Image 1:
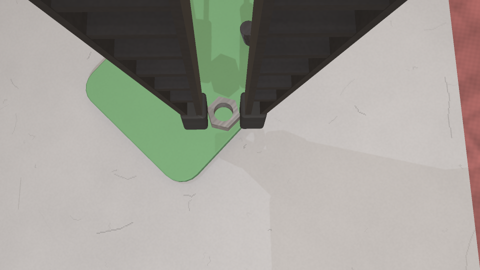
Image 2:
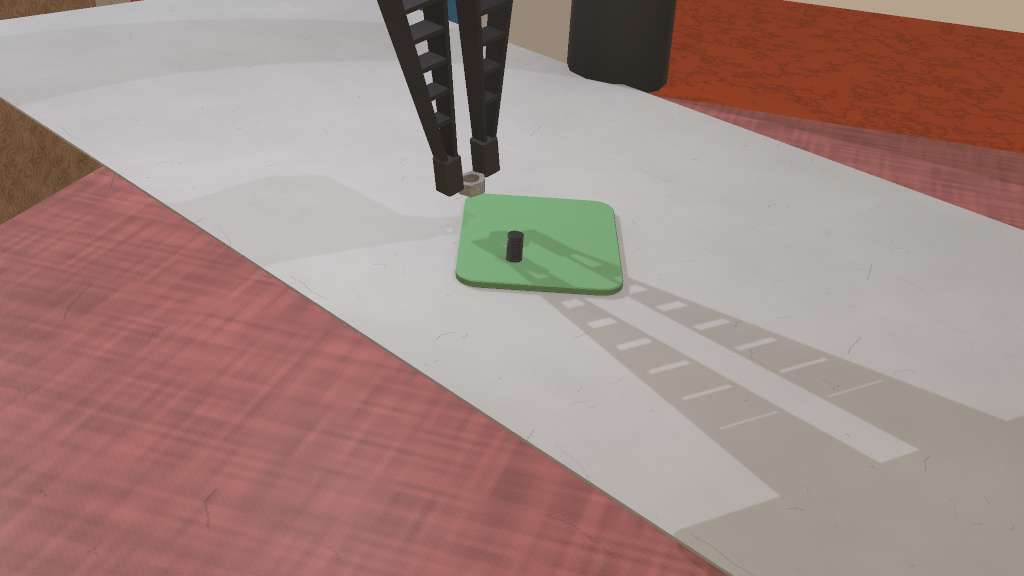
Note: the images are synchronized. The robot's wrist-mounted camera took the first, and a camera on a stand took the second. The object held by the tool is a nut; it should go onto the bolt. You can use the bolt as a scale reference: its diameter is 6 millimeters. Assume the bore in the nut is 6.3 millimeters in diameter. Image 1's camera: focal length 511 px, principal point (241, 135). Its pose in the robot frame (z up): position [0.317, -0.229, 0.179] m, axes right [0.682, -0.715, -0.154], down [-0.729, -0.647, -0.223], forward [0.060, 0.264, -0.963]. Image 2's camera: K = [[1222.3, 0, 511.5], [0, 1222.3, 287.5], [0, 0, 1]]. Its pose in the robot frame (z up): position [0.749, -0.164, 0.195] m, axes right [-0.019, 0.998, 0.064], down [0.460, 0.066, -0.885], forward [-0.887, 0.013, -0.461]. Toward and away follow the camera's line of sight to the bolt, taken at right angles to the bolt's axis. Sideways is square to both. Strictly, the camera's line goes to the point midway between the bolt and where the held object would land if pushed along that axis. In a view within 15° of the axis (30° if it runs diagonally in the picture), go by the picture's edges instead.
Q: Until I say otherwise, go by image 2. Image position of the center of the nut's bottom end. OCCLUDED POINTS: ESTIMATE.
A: (472, 190)

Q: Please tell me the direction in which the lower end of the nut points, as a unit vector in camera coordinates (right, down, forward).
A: [0.06, 0.82, 0.57]

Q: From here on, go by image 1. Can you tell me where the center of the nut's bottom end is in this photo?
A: (223, 116)

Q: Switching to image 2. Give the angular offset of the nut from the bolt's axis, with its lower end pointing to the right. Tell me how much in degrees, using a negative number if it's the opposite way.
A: 7

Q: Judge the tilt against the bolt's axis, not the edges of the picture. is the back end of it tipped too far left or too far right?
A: left

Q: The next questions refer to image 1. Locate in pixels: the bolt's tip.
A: (247, 27)

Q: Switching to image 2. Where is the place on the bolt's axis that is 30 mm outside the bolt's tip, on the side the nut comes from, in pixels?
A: (521, 154)

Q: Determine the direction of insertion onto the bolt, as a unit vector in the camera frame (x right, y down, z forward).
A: [-0.06, 0.89, 0.46]

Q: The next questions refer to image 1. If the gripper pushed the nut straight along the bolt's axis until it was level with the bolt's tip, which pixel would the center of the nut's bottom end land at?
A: (225, 118)

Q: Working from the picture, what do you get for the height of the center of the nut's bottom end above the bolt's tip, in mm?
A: 3.2

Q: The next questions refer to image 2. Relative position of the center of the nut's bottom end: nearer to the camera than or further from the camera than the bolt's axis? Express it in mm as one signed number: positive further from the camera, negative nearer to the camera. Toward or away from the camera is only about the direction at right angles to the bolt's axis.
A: 29.4

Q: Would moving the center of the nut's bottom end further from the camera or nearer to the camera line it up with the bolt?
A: Nearer

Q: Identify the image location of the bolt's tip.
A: (515, 233)

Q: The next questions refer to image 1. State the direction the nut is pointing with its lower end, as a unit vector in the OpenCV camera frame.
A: [-0.03, 0.24, 0.97]

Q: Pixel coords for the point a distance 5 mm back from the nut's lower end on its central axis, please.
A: (223, 111)

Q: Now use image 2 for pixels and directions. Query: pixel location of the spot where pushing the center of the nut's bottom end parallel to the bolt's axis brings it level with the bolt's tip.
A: (471, 197)

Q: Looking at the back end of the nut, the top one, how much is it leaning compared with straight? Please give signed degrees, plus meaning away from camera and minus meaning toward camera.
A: -8°

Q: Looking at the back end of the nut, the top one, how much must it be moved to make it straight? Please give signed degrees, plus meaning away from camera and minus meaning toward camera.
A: +8°

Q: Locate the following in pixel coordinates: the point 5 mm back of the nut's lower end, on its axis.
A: (471, 178)

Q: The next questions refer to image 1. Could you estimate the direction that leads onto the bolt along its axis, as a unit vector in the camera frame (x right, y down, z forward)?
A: [0.15, 0.22, 0.96]

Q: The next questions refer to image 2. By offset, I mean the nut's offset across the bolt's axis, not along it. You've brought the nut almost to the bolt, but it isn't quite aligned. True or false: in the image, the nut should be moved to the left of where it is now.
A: False

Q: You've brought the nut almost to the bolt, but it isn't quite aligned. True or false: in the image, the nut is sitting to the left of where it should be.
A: True
